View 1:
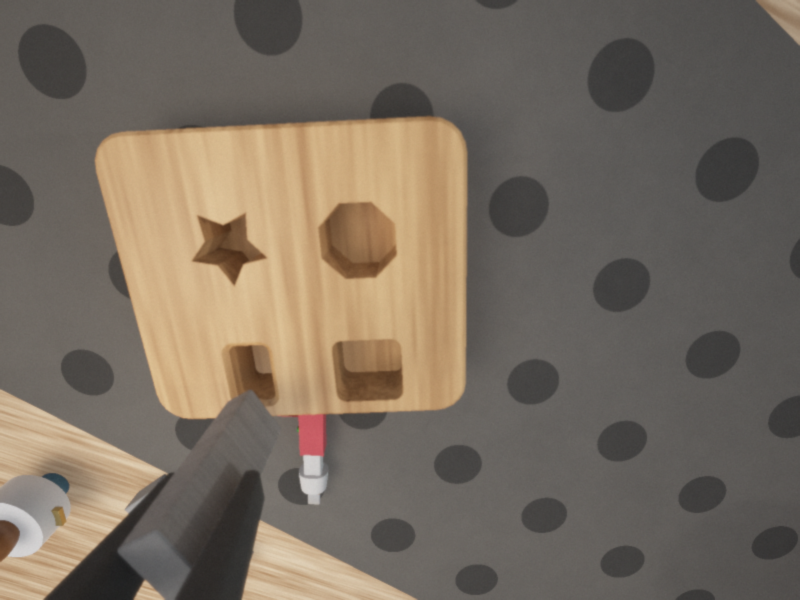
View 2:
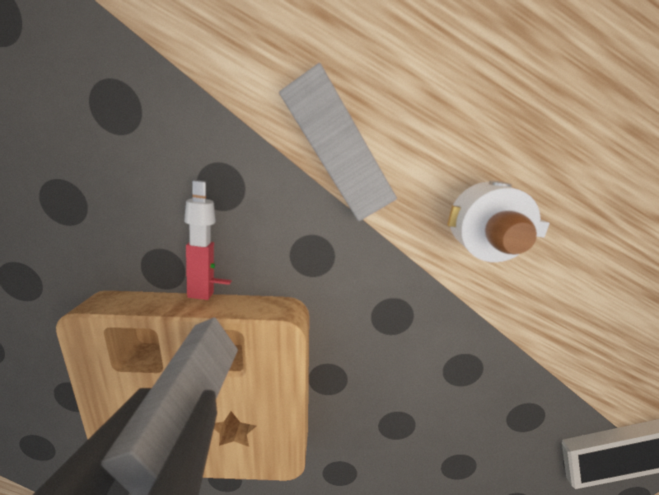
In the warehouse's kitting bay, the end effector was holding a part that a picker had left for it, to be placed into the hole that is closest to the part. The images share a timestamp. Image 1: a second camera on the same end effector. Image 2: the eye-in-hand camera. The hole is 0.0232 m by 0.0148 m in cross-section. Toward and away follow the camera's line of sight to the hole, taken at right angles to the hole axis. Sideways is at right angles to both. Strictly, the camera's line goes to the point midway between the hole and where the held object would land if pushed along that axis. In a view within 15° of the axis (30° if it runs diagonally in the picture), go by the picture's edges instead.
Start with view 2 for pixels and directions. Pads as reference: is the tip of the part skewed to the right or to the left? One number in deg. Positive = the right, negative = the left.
2
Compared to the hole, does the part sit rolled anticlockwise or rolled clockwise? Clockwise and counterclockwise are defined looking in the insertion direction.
Anticlockwise
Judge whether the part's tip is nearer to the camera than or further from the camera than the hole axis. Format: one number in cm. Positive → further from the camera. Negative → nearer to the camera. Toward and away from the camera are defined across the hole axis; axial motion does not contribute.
-1.14
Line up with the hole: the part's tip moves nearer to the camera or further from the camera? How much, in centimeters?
1.14 cm further
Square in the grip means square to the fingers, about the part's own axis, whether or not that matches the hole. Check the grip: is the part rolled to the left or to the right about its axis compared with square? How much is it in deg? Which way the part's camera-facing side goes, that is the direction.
27° left
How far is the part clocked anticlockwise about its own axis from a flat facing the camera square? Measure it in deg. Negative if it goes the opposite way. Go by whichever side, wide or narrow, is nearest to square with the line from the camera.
-34
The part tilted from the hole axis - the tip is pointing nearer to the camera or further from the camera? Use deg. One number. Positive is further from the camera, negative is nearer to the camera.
-3
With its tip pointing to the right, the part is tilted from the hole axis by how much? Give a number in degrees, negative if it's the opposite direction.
0
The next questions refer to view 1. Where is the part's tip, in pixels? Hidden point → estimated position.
[254, 415]
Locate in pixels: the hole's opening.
[250, 375]
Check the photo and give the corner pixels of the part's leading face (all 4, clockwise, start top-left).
[227, 402], [251, 389], [281, 428], [257, 441]
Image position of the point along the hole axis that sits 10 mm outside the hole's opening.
[241, 390]
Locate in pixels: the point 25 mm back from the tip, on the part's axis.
[228, 460]
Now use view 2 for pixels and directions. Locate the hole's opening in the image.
[225, 354]
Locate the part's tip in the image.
[216, 337]
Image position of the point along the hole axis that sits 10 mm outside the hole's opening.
[219, 368]
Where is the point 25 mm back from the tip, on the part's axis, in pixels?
[193, 379]
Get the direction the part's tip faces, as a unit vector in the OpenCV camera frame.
[0.04, -0.38, 0.92]
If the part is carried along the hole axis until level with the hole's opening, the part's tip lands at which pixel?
[220, 330]
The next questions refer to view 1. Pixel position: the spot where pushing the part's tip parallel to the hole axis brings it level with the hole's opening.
[259, 406]
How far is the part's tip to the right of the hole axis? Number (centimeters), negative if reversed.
0.89
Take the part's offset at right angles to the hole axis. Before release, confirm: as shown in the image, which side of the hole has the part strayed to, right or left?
Right
